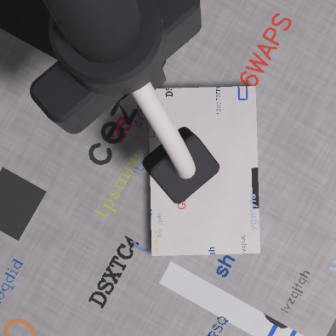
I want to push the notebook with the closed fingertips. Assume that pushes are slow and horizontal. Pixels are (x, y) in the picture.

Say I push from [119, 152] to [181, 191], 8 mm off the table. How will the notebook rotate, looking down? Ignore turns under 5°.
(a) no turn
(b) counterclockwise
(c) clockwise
b
